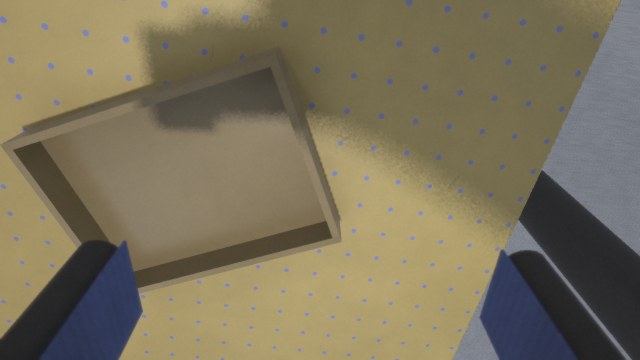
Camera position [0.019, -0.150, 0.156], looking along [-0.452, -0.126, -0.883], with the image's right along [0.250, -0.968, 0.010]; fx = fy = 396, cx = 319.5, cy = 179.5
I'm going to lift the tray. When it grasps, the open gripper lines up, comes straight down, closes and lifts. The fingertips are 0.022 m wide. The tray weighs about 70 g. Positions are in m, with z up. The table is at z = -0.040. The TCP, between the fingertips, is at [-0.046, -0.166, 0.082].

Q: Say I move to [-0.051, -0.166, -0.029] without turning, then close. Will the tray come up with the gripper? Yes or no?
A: Yes

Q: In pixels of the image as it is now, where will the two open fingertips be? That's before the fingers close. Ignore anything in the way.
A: [223, 131] and [398, 136]

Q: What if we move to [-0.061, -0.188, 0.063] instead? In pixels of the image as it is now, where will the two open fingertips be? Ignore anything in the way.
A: [229, 282] and [507, 288]

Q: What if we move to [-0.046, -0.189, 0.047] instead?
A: [247, 218] and [510, 224]

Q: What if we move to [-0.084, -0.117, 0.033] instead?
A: [49, 238] and [279, 243]
